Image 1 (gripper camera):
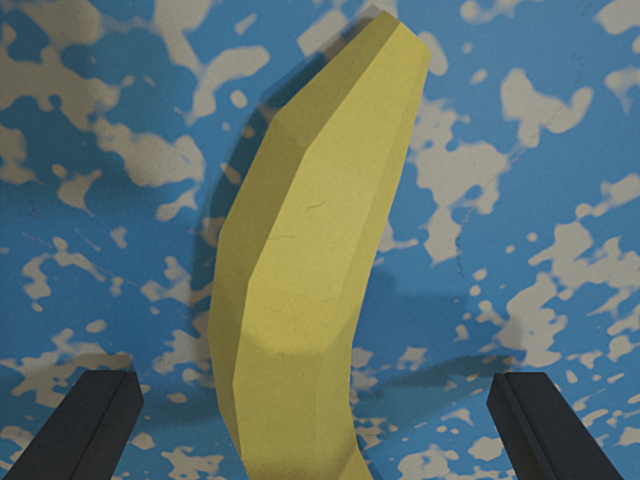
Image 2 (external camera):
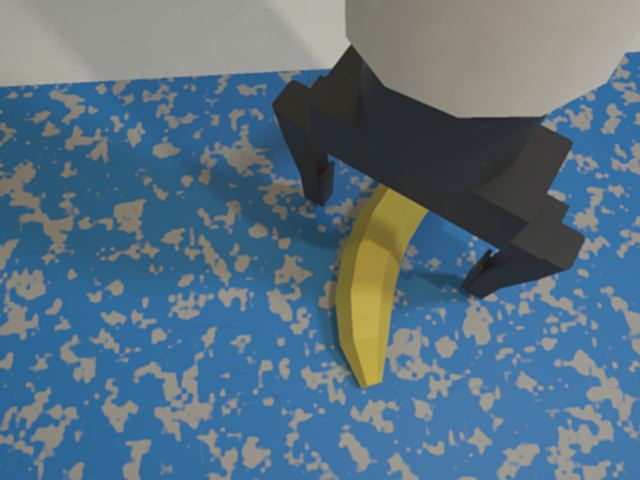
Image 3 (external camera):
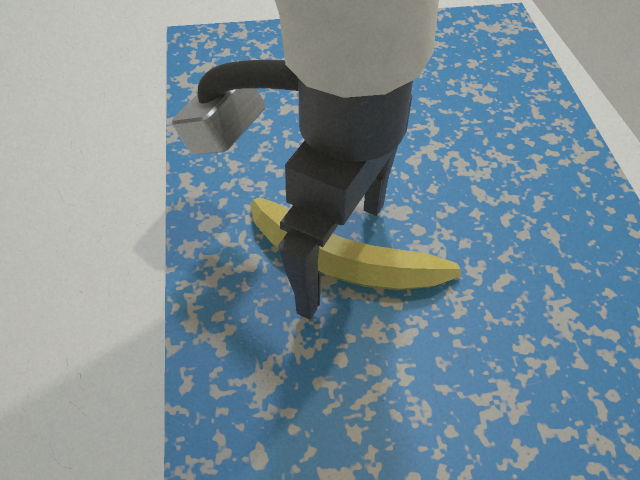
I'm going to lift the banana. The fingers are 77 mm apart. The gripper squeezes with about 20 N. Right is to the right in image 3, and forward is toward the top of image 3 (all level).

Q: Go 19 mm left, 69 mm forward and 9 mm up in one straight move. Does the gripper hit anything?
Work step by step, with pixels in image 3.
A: Path of the gripper's tip: [342, 255] to [312, 164]
Height above the table: 7 mm to 16 mm
After 25 mm, a finger hits the banana at [308, 265].
Answer: Yes.
